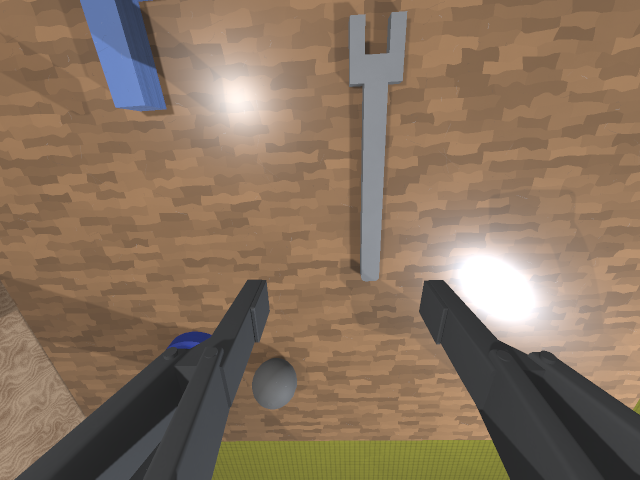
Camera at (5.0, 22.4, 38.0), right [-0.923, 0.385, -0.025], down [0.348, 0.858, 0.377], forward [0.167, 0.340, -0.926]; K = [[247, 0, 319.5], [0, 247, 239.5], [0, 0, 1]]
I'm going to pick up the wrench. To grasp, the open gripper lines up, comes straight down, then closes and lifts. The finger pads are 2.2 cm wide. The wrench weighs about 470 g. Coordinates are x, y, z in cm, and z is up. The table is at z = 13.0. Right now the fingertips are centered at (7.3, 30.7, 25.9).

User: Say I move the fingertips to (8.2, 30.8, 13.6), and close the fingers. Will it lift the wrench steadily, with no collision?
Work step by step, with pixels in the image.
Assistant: Open fingertips: (286, 230) and (370, 230)
Their height above the table: 0.6 cm
Way in: a finger hits the wrench at (371, 242).
Answer: No.
